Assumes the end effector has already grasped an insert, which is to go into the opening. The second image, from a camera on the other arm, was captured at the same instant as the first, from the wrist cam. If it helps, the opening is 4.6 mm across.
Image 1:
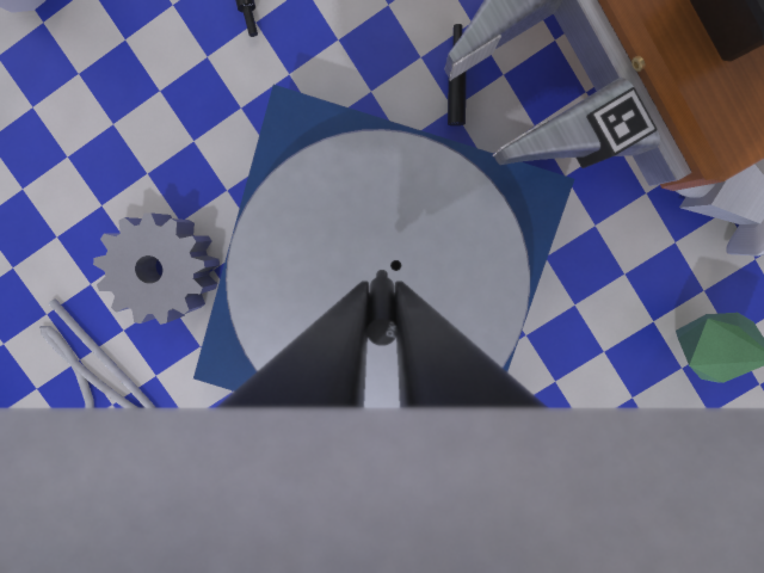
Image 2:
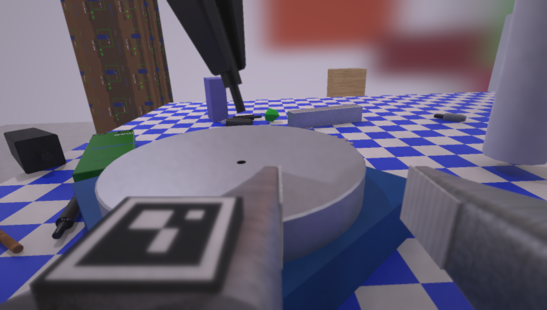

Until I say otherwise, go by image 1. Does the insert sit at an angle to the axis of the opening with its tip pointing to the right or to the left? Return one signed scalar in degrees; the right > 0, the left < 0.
-1
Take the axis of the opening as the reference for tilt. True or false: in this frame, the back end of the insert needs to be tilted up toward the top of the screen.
True
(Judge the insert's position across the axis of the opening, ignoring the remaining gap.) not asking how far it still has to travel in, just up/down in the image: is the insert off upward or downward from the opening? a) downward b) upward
a
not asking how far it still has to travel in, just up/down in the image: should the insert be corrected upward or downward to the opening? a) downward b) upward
b
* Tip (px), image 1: (381, 274)
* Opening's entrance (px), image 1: (396, 265)
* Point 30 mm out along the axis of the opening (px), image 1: (396, 270)
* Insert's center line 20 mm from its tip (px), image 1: (381, 296)
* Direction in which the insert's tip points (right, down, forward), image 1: [0.00, -0.38, 0.92]
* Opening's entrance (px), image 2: (241, 162)
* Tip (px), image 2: (241, 112)
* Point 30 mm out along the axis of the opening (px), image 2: (236, 99)
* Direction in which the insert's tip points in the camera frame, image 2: [0.28, 0.94, 0.21]
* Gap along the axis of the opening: 23 mm
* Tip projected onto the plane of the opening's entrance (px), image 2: (244, 158)
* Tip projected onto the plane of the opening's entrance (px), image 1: (383, 270)
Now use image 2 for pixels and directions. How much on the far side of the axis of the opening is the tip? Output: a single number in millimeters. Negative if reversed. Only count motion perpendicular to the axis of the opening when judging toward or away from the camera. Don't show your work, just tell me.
+5
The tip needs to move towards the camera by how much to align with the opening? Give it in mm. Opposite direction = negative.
+5
